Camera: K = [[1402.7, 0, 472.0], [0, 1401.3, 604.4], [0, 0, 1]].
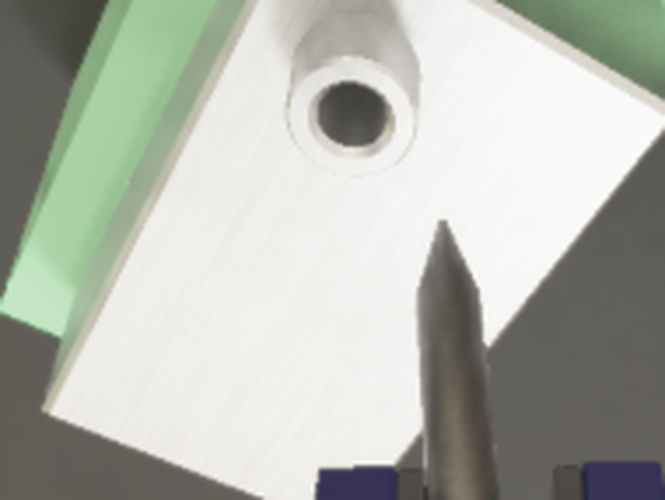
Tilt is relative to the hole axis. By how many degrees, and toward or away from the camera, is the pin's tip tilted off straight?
11.1 degrees, toward the camera.

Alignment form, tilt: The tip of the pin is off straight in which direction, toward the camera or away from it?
The tip is off straight by 11.1° toward the camera.

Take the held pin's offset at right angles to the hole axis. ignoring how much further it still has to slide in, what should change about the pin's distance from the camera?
make it closer

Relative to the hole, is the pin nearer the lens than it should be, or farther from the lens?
Farther

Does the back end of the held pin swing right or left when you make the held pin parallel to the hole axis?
Left

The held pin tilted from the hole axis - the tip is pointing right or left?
Left
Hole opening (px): (351, 121)
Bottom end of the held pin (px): (442, 221)
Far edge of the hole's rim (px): (350, 152)
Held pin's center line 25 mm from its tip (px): (460, 462)
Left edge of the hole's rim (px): (315, 117)
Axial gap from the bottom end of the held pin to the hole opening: 11 mm
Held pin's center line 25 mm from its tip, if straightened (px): (436, 420)
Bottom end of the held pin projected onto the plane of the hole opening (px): (444, 146)
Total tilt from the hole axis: 12.2 degrees
